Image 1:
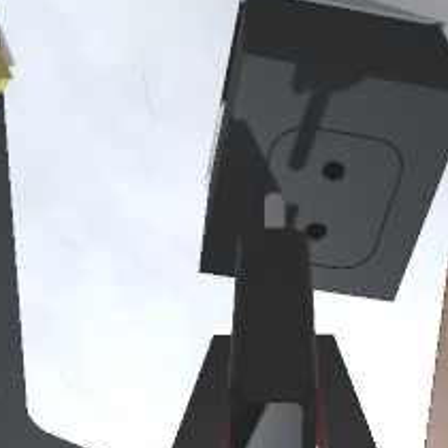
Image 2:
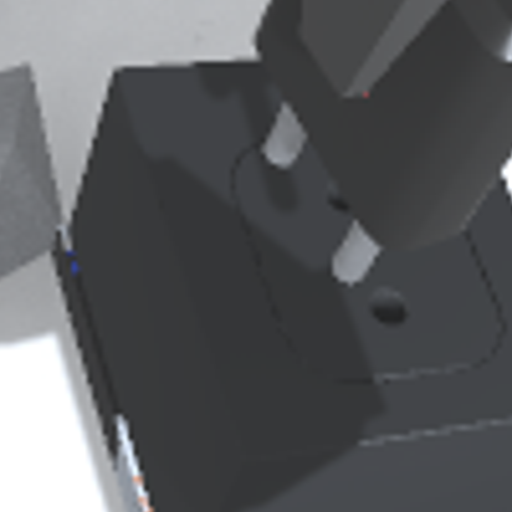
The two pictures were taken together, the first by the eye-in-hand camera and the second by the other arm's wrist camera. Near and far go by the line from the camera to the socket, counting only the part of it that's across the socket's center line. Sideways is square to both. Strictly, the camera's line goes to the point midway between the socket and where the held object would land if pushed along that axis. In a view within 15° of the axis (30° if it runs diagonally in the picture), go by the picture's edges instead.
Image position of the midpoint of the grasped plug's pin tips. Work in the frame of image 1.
(274, 230)

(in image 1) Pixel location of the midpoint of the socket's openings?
(324, 202)

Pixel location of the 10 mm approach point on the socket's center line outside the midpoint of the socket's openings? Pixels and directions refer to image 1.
(327, 226)

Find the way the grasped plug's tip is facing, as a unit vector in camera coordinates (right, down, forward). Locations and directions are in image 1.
[0.02, -0.58, 0.82]

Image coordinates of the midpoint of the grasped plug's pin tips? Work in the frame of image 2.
(312, 211)

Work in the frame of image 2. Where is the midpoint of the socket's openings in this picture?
(366, 250)

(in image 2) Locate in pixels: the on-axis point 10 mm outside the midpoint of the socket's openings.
(388, 208)

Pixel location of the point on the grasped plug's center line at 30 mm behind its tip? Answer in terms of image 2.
(387, 74)

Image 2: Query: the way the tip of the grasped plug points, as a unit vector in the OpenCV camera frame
[-0.31, 0.43, 0.85]

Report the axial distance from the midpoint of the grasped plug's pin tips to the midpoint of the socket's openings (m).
0.0130 m

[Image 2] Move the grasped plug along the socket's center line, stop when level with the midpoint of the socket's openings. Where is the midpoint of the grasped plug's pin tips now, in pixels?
(286, 267)

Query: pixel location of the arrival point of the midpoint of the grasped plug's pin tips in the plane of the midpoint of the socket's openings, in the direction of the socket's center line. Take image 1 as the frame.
(274, 198)

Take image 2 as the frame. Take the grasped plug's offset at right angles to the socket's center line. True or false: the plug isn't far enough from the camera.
True

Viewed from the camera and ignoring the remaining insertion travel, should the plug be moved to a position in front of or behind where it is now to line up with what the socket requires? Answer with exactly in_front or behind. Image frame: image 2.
behind

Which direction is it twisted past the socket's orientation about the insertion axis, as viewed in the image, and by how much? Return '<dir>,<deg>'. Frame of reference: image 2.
counterclockwise,12

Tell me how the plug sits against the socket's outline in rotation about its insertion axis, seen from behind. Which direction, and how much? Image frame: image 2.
Counterclockwise, 12 degrees

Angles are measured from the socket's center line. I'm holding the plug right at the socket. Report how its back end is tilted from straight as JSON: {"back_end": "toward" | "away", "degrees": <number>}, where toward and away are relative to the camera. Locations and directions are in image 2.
{"back_end": "toward", "degrees": 3}

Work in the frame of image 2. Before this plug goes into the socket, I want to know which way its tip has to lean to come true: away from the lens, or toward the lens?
Toward the lens

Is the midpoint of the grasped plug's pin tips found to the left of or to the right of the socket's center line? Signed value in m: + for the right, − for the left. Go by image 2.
-0.0089

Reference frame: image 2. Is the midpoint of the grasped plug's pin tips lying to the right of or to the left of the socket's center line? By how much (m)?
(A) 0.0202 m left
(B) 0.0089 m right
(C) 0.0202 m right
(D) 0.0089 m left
D

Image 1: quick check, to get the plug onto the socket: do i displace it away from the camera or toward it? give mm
away from the camera, 2.1 mm

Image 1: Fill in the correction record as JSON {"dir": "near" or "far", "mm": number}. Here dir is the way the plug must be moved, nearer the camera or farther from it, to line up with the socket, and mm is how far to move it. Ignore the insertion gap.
{"dir": "far", "mm": 2.1}
